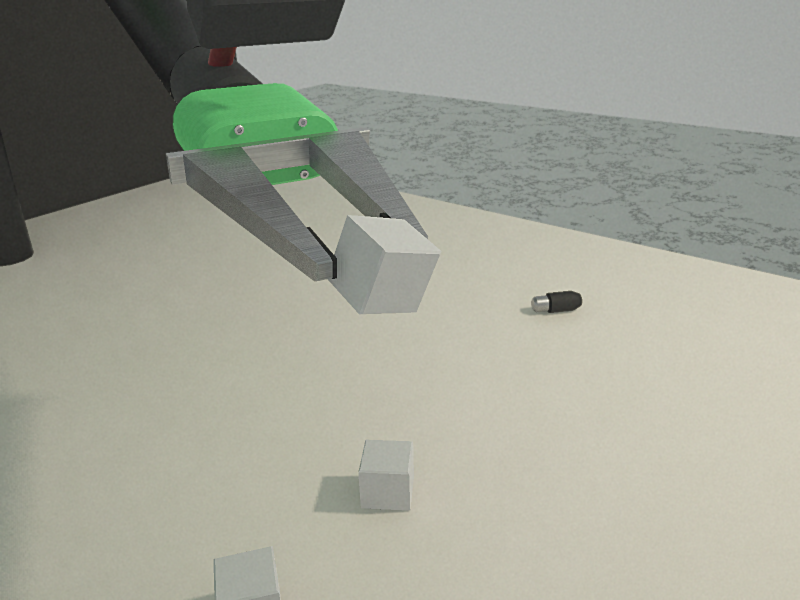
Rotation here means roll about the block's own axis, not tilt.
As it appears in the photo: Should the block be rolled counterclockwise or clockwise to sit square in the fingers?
Counterclockwise
